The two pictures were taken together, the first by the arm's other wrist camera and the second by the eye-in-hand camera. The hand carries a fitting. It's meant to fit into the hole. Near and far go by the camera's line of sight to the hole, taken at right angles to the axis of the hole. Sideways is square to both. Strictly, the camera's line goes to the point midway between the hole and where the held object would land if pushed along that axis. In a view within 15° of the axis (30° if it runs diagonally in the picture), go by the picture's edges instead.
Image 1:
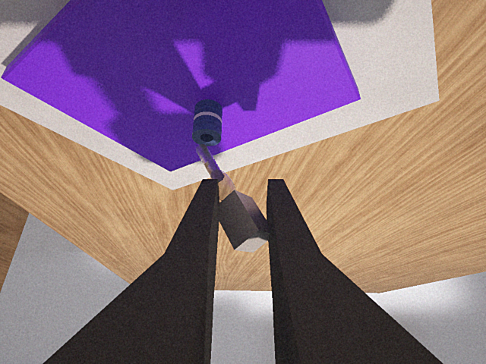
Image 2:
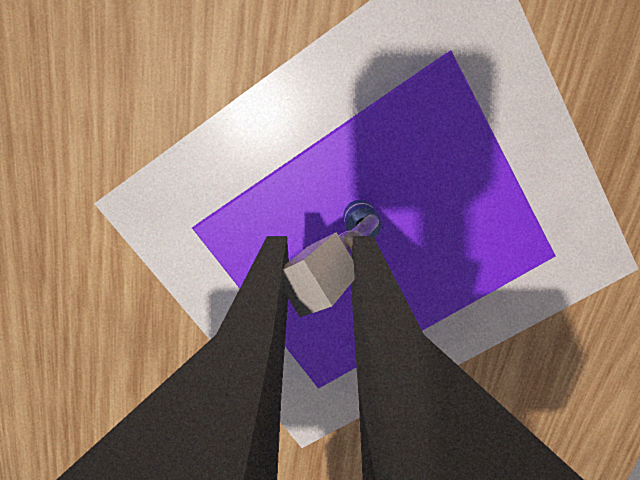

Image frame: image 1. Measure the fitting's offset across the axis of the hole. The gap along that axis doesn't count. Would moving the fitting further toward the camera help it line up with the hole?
Yes
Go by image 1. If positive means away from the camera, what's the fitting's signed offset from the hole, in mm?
+3 mm
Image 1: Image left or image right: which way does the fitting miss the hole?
Image left
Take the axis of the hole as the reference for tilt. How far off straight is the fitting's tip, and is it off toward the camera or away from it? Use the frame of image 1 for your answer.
13°, away from the camera
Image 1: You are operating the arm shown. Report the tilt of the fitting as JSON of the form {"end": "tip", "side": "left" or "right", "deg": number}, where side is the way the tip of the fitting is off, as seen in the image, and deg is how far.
{"end": "tip", "side": "left", "deg": 26}
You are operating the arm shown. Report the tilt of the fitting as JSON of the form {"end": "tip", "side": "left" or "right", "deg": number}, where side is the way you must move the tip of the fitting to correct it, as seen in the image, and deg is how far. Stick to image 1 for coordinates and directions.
{"end": "tip", "side": "right", "deg": 26}
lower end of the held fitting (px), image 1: (201, 148)
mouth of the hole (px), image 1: (206, 137)
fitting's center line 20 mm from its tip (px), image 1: (222, 185)
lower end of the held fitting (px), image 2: (372, 220)
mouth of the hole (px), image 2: (363, 225)
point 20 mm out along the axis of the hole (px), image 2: (371, 244)
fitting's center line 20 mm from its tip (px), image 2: (346, 246)
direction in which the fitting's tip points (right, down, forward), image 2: [0.46, -0.38, 0.80]
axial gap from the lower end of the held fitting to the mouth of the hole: 0.3 cm
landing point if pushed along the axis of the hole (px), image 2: (371, 218)
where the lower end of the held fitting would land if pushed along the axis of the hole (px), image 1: (201, 141)
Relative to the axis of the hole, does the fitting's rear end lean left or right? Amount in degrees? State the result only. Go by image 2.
28 deg left
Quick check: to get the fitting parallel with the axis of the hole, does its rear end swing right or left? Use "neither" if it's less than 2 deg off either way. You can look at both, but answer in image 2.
right
